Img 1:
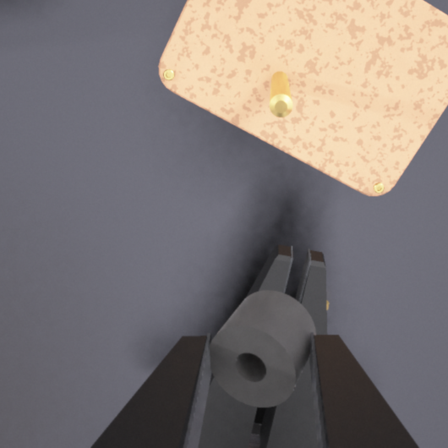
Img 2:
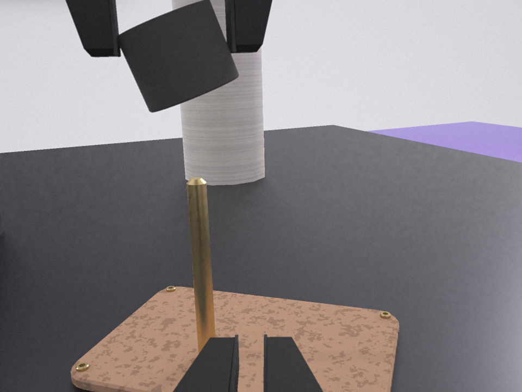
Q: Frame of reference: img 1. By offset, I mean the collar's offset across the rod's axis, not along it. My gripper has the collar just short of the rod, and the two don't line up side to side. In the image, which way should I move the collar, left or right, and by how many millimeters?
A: Right, 2 mm
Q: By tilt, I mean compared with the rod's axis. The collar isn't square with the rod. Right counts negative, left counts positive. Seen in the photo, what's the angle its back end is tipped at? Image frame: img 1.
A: 19.7°
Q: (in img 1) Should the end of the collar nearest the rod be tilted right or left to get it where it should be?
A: left
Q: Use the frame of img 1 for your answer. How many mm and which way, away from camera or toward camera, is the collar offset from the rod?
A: 49 mm away from the camera.
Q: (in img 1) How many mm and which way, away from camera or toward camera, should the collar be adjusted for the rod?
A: 49 mm toward the camera.
